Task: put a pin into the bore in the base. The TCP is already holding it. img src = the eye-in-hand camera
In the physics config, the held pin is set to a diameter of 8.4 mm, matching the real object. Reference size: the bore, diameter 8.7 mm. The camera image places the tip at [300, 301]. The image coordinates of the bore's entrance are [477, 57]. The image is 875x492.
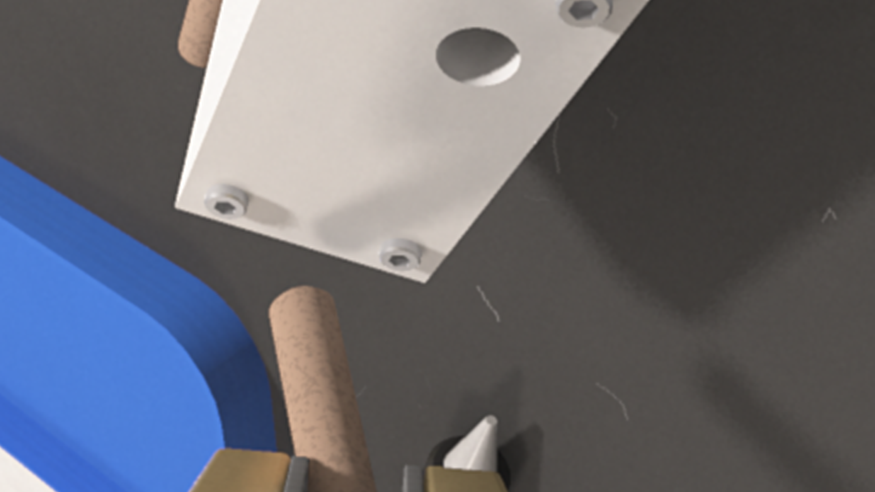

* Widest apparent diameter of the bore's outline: 85 px
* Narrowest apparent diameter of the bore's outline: 58 px
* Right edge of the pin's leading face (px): [323, 299]
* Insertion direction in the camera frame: [0.15, -0.88, 0.44]
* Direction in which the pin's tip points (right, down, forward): [-0.16, -0.81, 0.56]

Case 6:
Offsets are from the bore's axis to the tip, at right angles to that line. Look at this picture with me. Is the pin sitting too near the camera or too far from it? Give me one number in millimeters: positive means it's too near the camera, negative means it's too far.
-40.8 mm

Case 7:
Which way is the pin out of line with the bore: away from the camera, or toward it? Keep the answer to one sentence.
It is out of line away from the camera.

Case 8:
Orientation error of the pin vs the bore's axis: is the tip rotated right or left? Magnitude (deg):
17° left

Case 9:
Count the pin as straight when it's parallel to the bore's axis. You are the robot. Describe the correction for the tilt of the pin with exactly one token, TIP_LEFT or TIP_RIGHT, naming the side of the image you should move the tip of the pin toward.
TIP_RIGHT

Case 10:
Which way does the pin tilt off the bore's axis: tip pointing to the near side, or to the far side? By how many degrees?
9° to the far side

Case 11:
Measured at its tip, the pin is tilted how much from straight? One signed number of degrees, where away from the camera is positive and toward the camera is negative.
+9°
